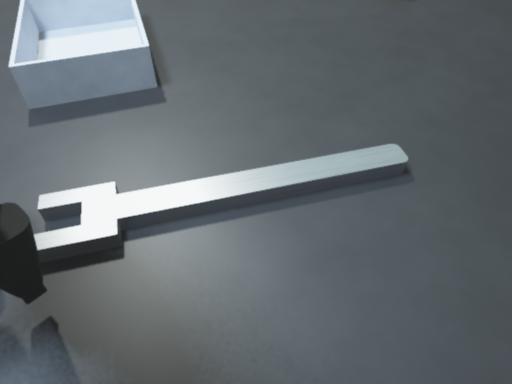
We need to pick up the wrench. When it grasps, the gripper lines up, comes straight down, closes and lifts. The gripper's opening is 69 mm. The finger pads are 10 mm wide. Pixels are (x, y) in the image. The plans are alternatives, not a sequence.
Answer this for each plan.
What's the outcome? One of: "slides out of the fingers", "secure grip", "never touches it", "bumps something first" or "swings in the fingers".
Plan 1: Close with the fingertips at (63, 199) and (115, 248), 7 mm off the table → bumps something first
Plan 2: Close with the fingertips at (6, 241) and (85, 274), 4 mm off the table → slides out of the fingers
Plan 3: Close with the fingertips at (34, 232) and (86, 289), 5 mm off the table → swings in the fingers
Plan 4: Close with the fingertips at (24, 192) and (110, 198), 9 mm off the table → bumps something first
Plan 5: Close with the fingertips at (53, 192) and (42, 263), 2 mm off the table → swings in the fingers
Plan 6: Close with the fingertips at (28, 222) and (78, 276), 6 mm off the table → swings in the fingers
